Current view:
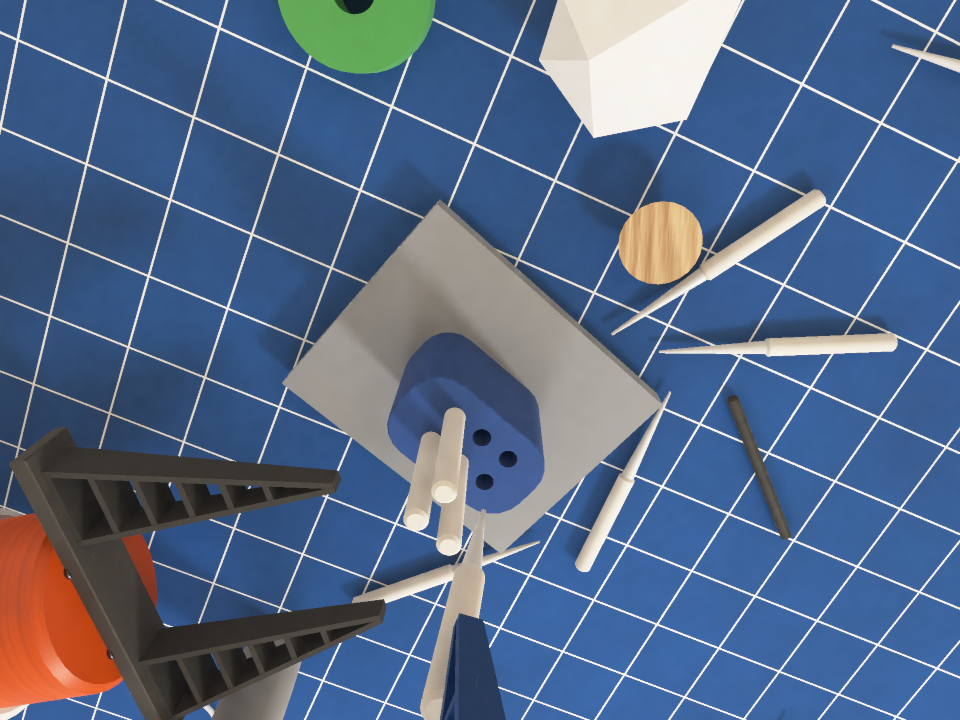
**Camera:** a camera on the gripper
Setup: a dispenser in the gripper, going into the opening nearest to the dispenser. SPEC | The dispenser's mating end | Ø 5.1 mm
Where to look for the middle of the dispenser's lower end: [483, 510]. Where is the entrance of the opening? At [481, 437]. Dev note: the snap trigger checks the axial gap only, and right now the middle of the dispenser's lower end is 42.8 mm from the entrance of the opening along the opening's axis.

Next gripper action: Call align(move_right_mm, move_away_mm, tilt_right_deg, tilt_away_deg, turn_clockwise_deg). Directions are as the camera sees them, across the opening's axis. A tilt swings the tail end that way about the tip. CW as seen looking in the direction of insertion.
align(-1.6, -0.2, 3, 11, 0)

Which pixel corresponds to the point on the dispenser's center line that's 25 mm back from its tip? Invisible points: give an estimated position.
[475, 548]

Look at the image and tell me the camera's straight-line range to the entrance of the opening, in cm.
24.2 cm

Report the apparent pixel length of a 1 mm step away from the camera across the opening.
2.8

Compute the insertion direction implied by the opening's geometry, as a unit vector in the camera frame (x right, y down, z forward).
[0.03, -0.35, 0.94]

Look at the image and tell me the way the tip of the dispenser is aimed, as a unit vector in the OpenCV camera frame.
[0.08, -0.16, 0.98]

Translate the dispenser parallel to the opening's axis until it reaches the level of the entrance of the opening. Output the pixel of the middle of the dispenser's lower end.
[486, 438]

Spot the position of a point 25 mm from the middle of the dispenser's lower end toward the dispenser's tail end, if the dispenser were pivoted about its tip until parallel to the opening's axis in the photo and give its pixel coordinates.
[480, 567]

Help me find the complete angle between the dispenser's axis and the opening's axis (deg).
11.8 degrees

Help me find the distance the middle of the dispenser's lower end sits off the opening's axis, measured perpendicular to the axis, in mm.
1.6 mm
